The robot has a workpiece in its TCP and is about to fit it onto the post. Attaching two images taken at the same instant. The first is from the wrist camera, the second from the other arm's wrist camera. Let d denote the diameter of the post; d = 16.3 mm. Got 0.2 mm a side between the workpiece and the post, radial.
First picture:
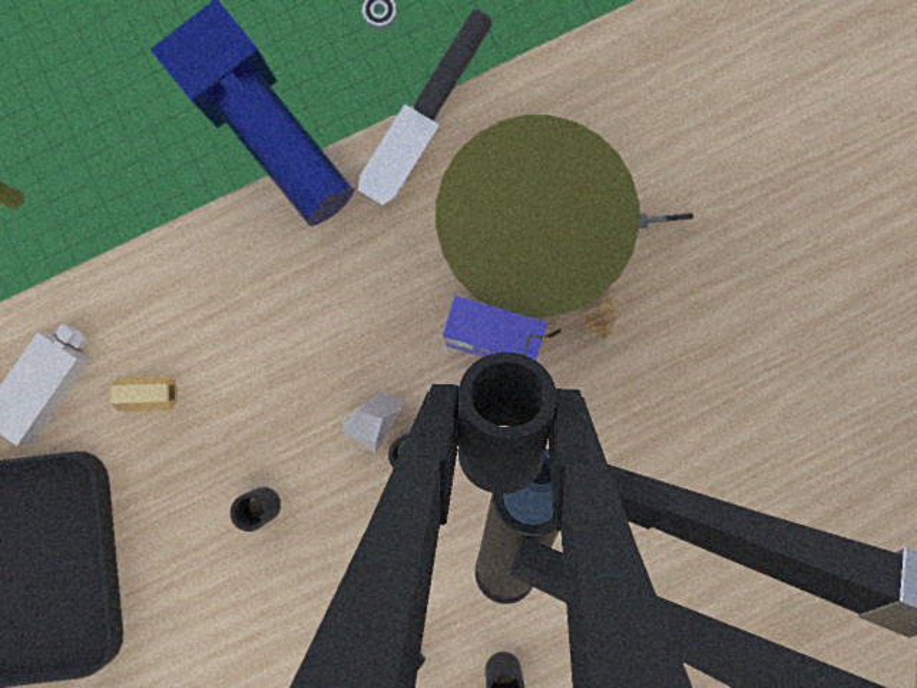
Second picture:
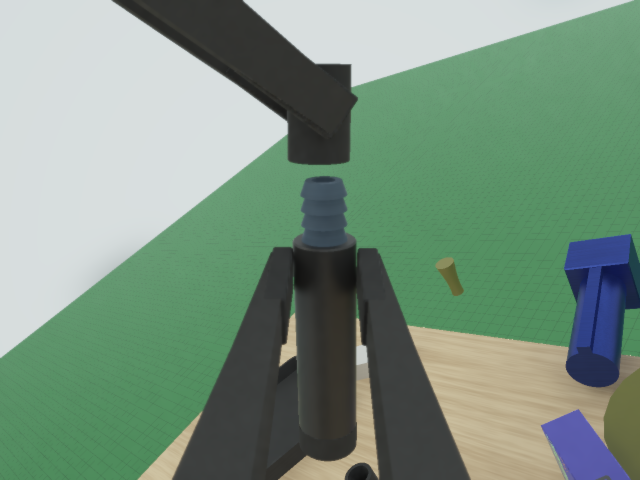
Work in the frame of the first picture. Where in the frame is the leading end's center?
(500, 454)
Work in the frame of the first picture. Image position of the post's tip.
(541, 469)
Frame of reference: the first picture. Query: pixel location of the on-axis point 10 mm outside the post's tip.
(546, 455)
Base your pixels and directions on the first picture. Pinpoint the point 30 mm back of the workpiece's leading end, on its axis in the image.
(506, 399)
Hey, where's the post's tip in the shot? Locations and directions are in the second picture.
(323, 180)
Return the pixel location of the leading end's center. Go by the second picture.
(318, 160)
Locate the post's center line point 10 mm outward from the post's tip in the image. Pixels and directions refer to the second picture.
(323, 150)
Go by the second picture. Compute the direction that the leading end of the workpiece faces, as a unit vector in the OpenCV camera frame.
[0.00, 0.96, 0.28]
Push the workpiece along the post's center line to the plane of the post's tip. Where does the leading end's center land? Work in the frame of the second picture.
(319, 173)
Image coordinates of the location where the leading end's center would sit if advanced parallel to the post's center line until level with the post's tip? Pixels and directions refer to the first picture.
(499, 460)
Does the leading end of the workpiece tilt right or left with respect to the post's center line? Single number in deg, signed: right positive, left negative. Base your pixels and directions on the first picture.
+2
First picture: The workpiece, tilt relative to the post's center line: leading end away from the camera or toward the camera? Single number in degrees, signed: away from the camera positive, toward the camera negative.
-1
